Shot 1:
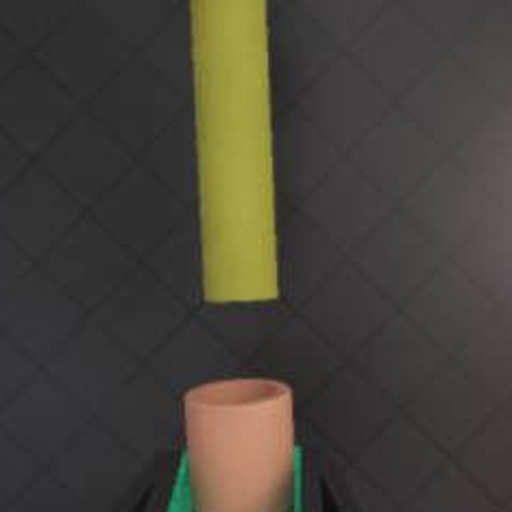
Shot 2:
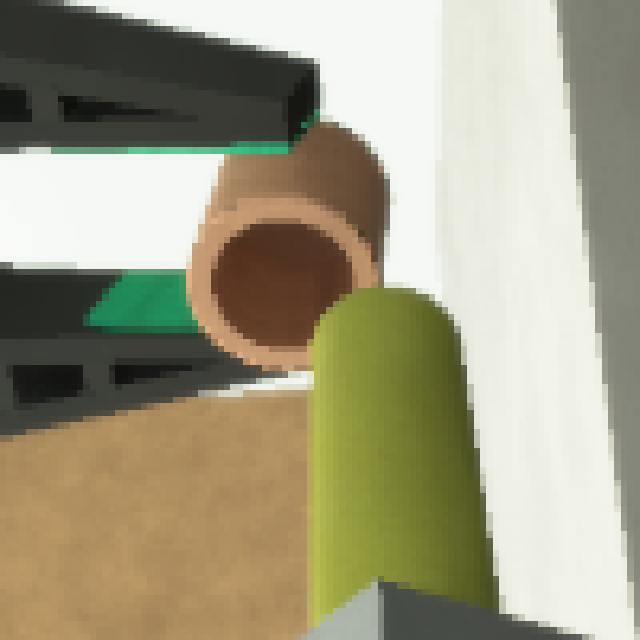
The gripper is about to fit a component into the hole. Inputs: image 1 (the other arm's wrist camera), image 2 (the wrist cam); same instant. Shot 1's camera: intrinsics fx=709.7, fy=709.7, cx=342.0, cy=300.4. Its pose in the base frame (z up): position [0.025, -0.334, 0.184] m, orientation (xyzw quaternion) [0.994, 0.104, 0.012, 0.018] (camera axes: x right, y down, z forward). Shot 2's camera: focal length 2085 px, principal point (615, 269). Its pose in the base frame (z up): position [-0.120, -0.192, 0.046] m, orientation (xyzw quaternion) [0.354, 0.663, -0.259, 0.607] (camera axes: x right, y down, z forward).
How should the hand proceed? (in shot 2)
Tilt the component's tail end 5 deg to the left, pivoting on its tip. Move the component 11.0 mm to the left and 2.4 mm away from the viewer. Then push it straight in.
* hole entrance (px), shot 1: (238, 391)
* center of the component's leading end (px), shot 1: (241, 298)
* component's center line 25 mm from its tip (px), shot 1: (235, 172)
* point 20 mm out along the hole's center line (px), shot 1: (232, 285)
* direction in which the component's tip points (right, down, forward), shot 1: [0.04, 1.00, 0.06]
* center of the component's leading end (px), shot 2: (387, 353)
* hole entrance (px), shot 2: (283, 285)
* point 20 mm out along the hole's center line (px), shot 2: (263, 376)
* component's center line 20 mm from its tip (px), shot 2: (394, 456)
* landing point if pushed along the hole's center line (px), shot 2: (394, 281)
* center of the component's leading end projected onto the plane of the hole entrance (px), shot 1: (245, 376)
